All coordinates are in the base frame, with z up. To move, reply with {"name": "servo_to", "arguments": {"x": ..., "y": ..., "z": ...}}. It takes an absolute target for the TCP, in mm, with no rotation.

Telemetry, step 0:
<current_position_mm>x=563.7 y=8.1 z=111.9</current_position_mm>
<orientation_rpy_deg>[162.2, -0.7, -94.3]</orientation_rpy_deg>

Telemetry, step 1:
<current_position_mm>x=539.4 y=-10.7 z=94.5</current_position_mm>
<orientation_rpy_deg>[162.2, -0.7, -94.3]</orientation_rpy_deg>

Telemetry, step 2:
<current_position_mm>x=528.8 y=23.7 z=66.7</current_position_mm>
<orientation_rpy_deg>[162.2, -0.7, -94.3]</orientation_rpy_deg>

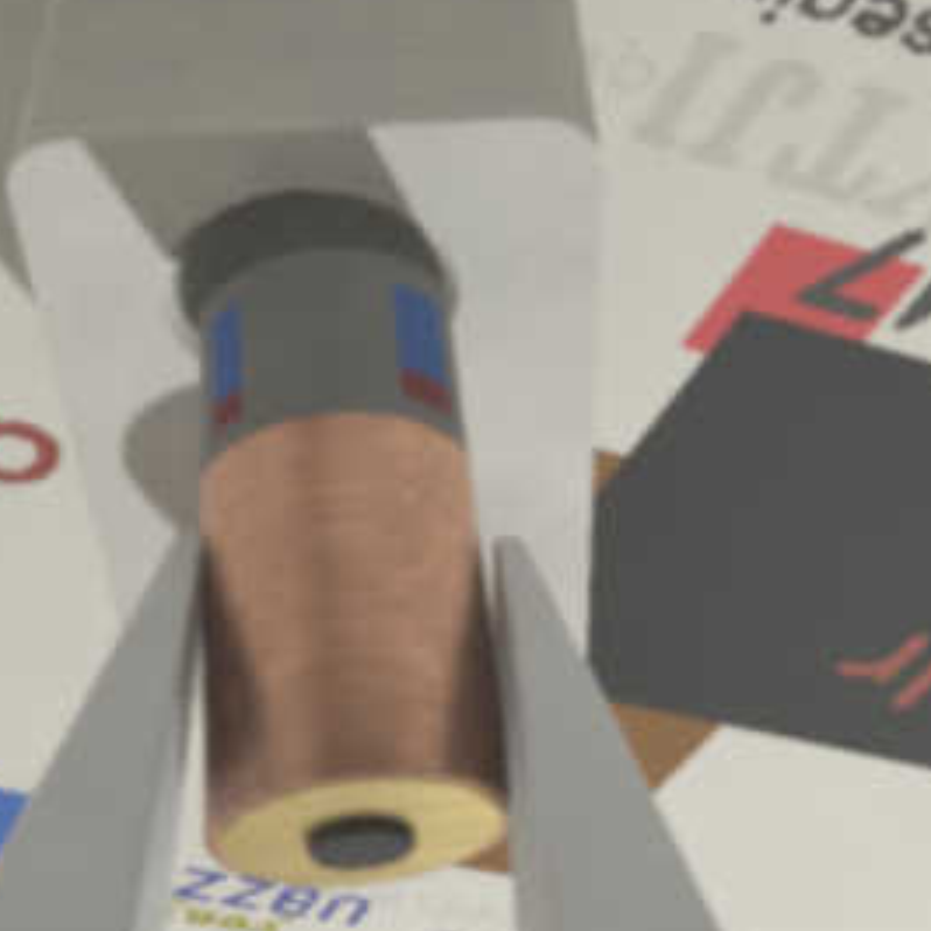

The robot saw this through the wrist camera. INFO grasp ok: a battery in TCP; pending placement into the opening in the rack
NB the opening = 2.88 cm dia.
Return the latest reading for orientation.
[162.2, -0.7, -94.3]
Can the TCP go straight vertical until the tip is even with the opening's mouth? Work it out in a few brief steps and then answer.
Now at x=528.8 y=23.7 z=66.7
Move by x=0.0 y=0.0 z=-3.8
x: 528.8 + 0.0 = 528.8
y: 23.7 + 0.0 = 23.7
z: 66.7 - 3.8 = 62.9
Final answer: {"name": "servo_to", "arguments": {"x": 528.8, "y": 23.7, "z": 62.9}}
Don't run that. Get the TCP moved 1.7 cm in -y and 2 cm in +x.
{"name": "servo_to", "arguments": {"x": 548.8, "y": 6.7, "z": 66.7}}
